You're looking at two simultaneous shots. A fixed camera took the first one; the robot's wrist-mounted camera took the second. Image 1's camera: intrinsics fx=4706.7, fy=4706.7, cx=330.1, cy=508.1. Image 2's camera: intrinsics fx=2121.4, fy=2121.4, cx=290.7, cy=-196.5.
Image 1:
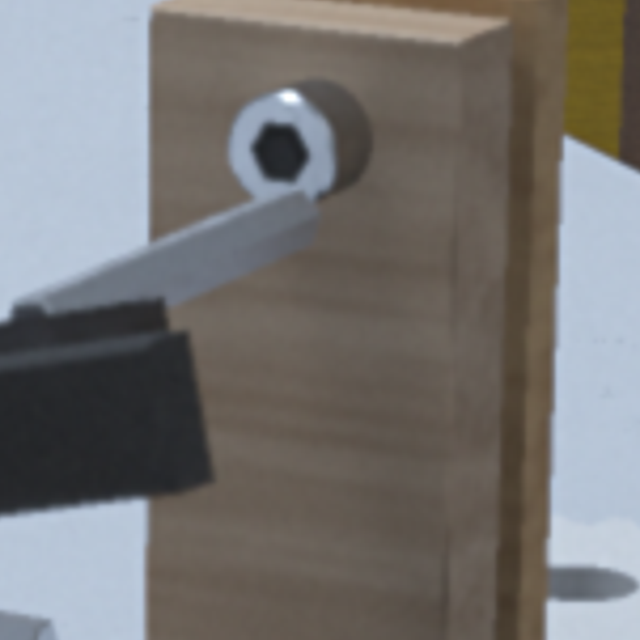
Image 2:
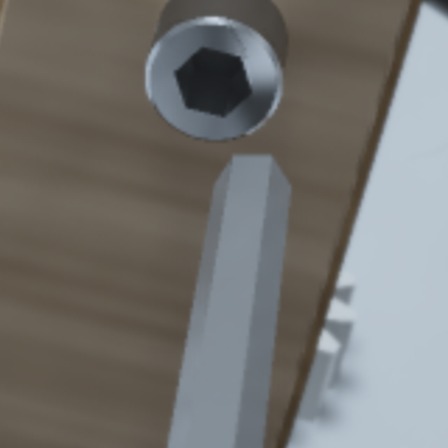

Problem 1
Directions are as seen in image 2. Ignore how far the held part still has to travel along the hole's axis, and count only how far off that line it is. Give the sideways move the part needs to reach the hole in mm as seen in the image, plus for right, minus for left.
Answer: -4.4 mm
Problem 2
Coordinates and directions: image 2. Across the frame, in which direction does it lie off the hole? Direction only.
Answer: right
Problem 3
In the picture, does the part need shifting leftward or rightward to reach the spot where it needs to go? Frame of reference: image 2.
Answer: It needs shifting leftward.
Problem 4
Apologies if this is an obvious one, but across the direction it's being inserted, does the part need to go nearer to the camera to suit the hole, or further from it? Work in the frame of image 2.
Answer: nearer
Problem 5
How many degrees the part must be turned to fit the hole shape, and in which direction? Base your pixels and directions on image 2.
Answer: 14.5° clockwise
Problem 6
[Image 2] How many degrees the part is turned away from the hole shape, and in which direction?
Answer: 14.5° counterclockwise
